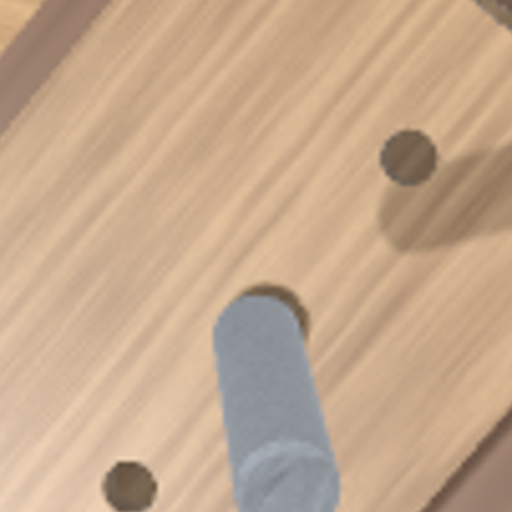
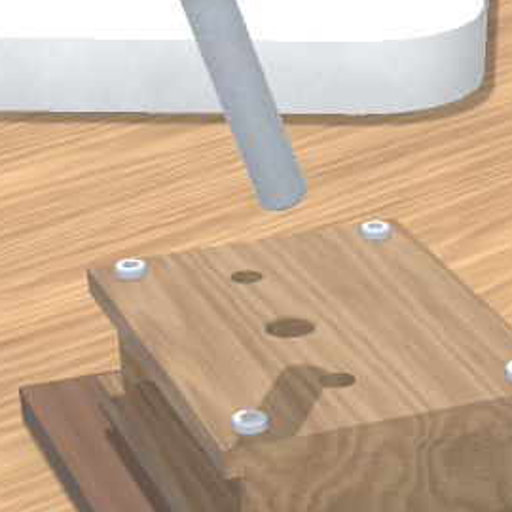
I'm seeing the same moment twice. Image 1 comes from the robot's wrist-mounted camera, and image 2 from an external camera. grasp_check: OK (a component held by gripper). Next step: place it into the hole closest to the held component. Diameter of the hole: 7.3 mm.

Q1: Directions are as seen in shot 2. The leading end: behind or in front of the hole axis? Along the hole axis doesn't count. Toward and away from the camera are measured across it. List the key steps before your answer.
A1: Shot 2: leading end at [285, 199], hole at [290, 326]
Shot 1: leading end at [255, 334], hole at [267, 325]
Let g be the gap along the axis, d the offset away from shot 2's camera, and s the offset to the right in shot 2
s ≈ 0.2 mm
In shot 2 it looks 17.9 mm out along the axis: 0.91 g + 0.41 d = 17.9
In shot 1 it looks 1.2 mm out along the axis: 0.24 g + 0.97 d - 0.06 s = 1.2
Solving: g = 21.5 mm, d = -4.1 mm
=> in front
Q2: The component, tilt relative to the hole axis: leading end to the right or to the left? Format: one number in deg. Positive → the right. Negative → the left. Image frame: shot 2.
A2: +16
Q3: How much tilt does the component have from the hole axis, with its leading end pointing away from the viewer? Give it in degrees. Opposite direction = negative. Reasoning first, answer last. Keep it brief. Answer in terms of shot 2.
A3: If it were straight, the component would be seen about 69° from end-on
It's seen about 62° from end-on
Its tail end leans 69 - 62 = 7° toward the viewer, so its leading end points away from the viewer
=> +7
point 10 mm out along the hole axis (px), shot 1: [244, 341]
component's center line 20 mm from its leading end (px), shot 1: [273, 419]
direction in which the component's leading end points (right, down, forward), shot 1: [-0.10, -0.22, 0.97]
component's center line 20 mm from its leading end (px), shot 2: [237, 76]
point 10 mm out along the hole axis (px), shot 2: [286, 263]
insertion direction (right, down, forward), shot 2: [-0.02, 0.87, 0.49]
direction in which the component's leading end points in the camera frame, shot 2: [0.24, 0.75, 0.61]
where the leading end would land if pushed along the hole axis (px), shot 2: [292, 337]
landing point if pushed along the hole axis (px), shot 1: [304, 300]
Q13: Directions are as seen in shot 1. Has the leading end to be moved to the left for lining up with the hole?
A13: yes
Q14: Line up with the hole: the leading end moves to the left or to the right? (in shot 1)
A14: left
